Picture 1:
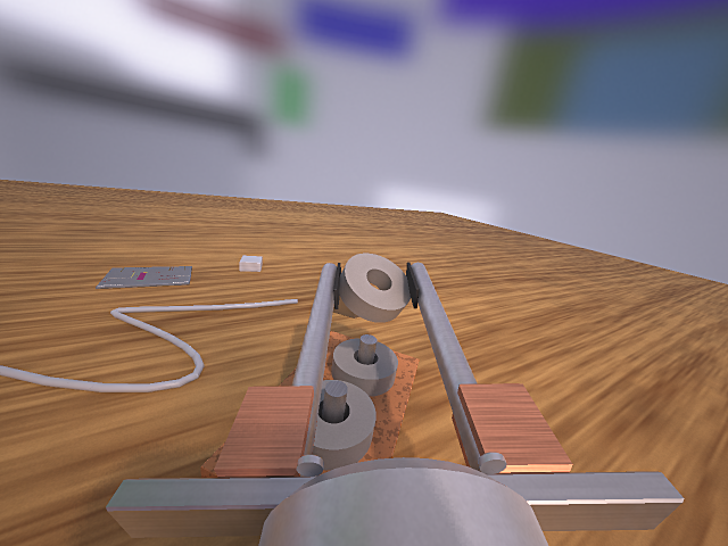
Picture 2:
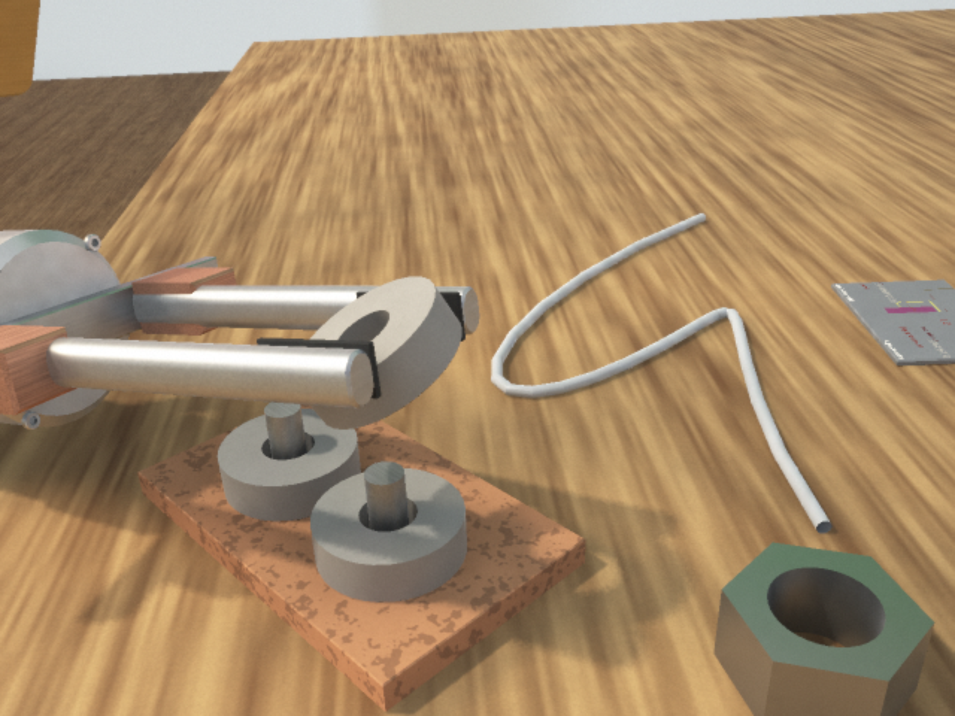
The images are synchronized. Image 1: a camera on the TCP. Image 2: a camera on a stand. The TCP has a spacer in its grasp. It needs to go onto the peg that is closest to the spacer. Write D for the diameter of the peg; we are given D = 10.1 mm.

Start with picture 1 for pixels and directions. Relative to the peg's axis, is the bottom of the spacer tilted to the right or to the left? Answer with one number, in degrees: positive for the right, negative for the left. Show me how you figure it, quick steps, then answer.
Bottom at x=370, y=293
10 mm back along its center line: x=377, y=281
If it were straight, that would be at x=373, y=276
The difference has a component of 5.4 px to the right
At about 1.82 px/mm, that's 5.4 / 1.82 = 3.0 mm
Its tail end leans asin(3.0 / 10) = 17° that way, so its bottom points to the left
Final answer: -17
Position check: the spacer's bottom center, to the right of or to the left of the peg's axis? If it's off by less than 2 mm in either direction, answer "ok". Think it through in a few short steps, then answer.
Bottom at x=370, y=293, peg at x=368, y=339
Gap along the axis ≈ 28.6 mm
Pushed straight on, it lands at x=363, y=336
Its miss has a component of 5.4 px to the left
Scale that way ≈ 1.67 px/mm
Offset = 5.4 / 1.67 = 3.2 mm
Final answer: left
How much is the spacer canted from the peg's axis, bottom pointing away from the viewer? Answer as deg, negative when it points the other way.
+23
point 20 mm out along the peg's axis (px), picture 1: x=373, y=309
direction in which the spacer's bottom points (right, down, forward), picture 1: [-0.38, 0.65, 0.65]
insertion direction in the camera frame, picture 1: [-0.14, 0.93, 0.33]
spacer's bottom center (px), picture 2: x=390, y=369
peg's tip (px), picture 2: x=384, y=473
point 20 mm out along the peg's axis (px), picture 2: x=377, y=404
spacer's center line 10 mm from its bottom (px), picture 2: x=367, y=338
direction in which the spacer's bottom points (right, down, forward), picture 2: [0.50, 0.73, 0.46]
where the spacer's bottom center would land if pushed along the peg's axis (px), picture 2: x=399, y=469
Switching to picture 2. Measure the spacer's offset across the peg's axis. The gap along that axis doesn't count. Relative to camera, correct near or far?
Near
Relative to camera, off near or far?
Far
